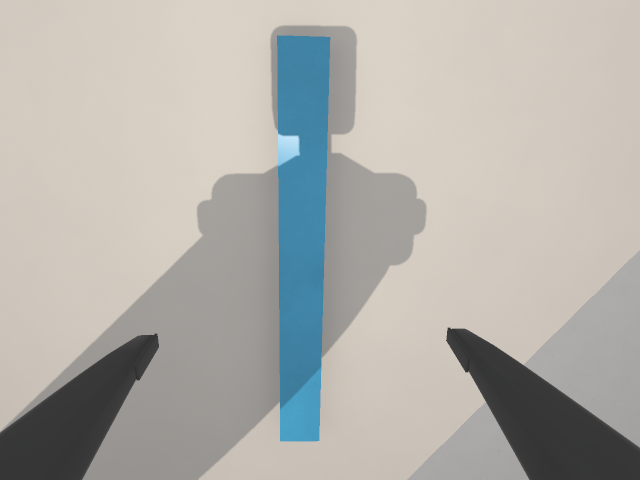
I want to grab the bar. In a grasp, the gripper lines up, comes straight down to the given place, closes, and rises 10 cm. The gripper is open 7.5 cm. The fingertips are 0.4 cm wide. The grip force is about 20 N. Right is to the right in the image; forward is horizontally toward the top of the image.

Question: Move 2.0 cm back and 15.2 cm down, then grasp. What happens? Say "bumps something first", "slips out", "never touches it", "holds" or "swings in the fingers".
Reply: never touches it
